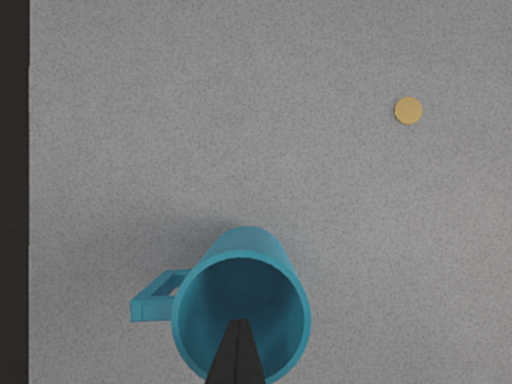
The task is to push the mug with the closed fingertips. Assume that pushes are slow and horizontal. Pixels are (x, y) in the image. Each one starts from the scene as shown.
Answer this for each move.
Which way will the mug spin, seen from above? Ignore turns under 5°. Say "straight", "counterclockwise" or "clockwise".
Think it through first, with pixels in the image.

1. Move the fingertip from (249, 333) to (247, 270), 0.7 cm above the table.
Center of mass: (236, 283)
Looking along the push, its line passes 0.6 cm right of the center of mass.
Pushing on the right turns it counterclockwise.
Answer: counterclockwise

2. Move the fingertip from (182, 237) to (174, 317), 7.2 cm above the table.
Center of mass: (236, 283)
Looking along the push, its line passes 3.1 cm right of the center of mass.
Pushing on the right turns it counterclockwise.
Answer: counterclockwise
